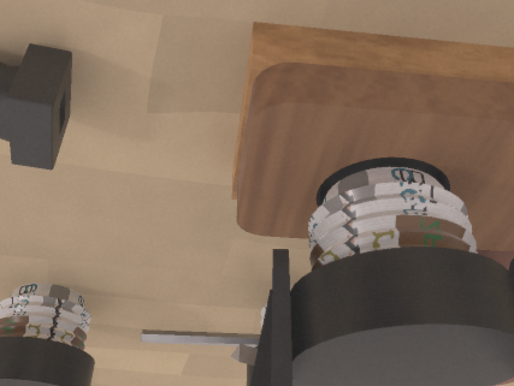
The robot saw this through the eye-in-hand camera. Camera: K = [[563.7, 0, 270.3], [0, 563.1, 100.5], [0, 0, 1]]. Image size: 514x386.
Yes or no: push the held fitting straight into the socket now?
Yes. It's lined up and straight, so push it straight in.

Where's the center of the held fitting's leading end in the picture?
x=382, y=200

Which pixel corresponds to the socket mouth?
x=382, y=196

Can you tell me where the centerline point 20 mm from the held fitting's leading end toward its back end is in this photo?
x=396, y=285

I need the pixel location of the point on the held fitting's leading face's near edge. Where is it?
x=377, y=167

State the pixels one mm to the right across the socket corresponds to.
4.4

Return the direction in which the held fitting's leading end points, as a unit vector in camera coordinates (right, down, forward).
[0.00, -0.75, 0.66]

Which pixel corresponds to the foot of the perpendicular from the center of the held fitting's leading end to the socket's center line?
x=383, y=200

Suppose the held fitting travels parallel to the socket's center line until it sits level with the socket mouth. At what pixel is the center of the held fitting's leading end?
x=382, y=196
